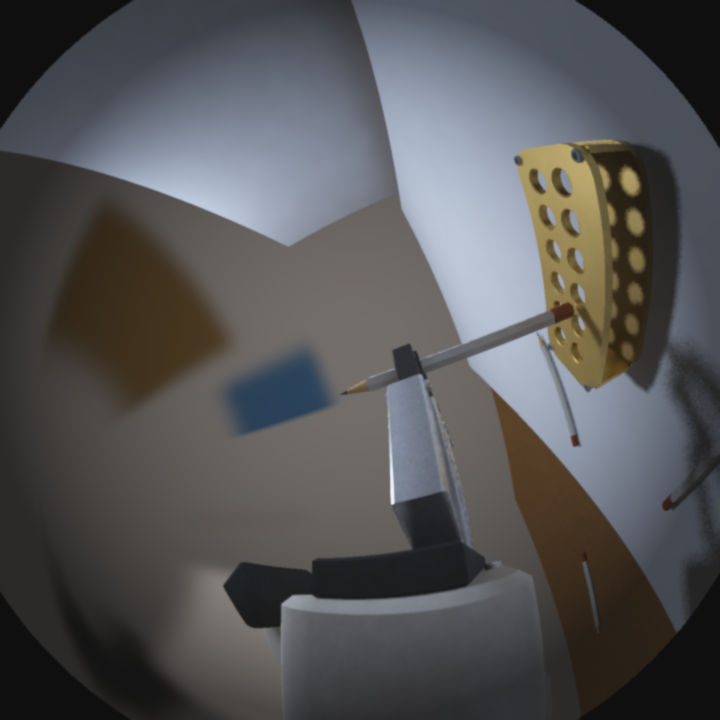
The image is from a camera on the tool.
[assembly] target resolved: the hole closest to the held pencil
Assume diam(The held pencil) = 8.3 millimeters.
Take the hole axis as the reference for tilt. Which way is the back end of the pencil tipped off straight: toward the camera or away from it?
The back end is tipped away from the camera.
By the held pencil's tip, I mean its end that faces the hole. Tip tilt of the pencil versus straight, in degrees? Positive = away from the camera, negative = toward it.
-3°
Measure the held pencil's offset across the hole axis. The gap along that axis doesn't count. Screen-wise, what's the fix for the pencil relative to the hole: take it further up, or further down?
Take it further up on the screen.
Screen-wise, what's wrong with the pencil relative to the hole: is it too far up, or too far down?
It's too far down on the screen.
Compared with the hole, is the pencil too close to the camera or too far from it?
Too far
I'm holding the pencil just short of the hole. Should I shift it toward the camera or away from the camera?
I should shift it toward the camera.
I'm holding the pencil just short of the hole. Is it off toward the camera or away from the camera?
It's off away from the camera.
